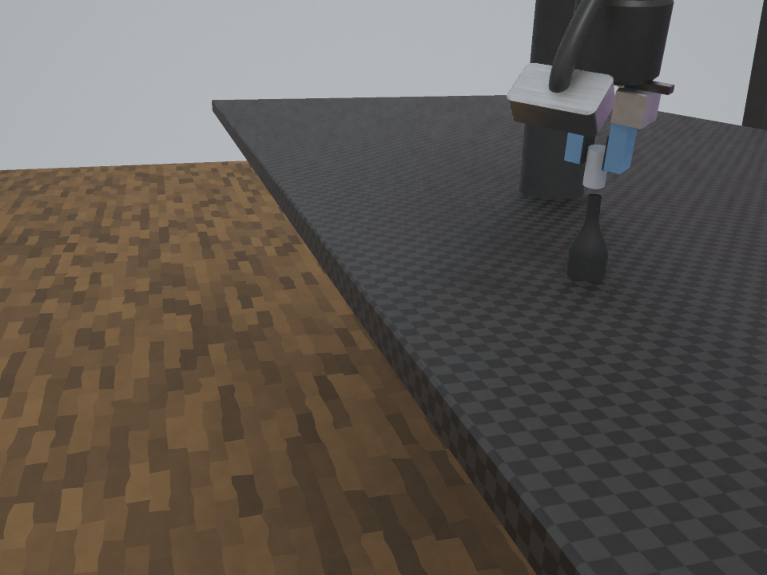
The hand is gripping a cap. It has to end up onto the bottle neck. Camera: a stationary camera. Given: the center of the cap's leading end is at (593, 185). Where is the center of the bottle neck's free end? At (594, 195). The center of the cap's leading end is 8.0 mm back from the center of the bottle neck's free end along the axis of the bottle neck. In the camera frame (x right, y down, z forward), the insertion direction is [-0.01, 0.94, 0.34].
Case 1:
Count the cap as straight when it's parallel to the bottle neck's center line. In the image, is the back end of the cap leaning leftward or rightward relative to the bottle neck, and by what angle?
Rightward, 3°
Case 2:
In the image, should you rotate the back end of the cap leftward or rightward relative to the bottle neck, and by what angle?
Leftward, 3°
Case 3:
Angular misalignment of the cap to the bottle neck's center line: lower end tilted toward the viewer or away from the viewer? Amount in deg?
10° away
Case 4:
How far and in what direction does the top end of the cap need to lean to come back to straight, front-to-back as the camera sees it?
10° away from the camera
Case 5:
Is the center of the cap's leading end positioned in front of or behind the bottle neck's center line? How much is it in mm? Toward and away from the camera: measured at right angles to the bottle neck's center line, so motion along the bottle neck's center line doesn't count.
Unclear from this view: probably between 13.0 mm in front and 3.0 mm behind. A closer look or another angle would help.
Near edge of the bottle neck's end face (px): (594, 196)
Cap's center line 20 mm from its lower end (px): (597, 161)
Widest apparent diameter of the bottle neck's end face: 14 px
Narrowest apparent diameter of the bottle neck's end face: 3 px
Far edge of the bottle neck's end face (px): (594, 193)
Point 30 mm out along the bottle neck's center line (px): (599, 157)
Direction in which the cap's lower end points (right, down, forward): [-0.01, 0.86, 0.51]
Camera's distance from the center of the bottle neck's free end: 62.7 cm
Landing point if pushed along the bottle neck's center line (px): (592, 194)
